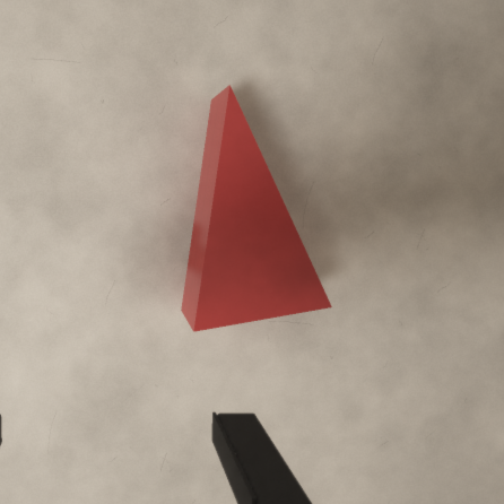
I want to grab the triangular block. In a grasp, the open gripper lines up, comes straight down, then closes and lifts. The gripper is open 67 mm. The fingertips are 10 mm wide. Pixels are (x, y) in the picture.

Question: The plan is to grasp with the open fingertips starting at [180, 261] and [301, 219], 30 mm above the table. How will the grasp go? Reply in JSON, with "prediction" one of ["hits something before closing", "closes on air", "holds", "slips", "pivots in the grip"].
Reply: {"prediction": "holds"}
